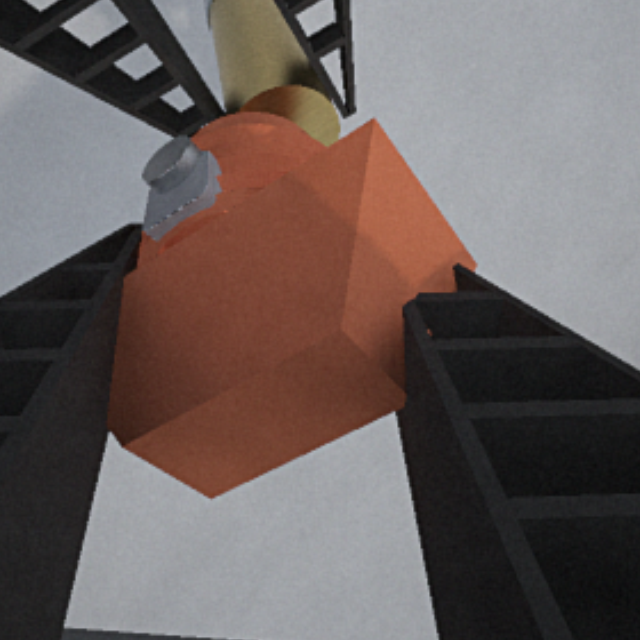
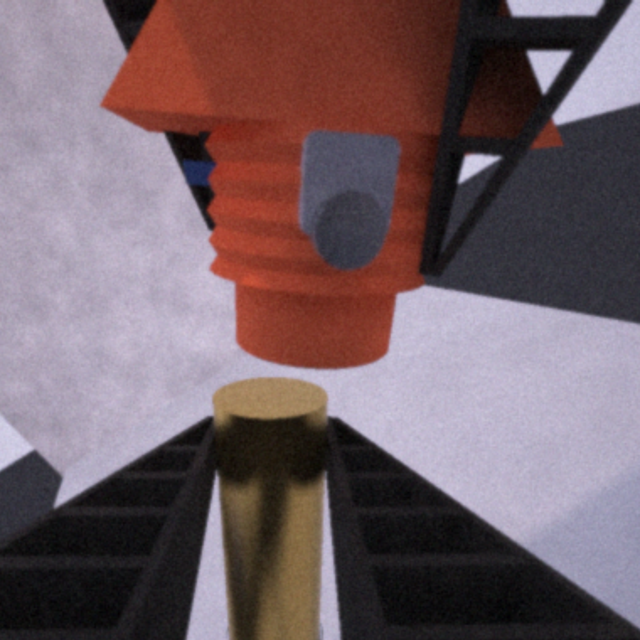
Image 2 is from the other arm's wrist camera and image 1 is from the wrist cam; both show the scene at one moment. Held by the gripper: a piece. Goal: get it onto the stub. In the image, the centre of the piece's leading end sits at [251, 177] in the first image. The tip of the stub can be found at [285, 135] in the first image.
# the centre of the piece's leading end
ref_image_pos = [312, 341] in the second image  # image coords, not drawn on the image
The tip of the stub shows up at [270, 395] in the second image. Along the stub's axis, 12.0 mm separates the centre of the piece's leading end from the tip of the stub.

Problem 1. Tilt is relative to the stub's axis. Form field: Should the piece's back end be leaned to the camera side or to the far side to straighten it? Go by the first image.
The back end should be leaned 4° to the far side.

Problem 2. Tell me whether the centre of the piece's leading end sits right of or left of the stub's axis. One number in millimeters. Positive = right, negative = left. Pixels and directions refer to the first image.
-8.7

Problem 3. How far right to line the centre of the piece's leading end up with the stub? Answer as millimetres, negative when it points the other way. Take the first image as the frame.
+8.7

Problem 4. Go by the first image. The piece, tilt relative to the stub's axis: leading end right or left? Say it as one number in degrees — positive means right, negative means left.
+4

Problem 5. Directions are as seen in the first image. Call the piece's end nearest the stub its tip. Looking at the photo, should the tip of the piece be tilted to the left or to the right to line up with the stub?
To the left.
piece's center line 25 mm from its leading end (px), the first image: [257, 263]
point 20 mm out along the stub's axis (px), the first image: [303, 193]
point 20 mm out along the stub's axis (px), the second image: [268, 294]
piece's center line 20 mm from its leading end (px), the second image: [320, 226]
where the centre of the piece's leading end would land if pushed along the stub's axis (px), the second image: [310, 401]
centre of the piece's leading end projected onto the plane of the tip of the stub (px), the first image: [245, 143]

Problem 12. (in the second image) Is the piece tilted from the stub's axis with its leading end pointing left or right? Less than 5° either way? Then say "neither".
neither

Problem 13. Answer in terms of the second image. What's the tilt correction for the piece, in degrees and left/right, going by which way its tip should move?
3° right
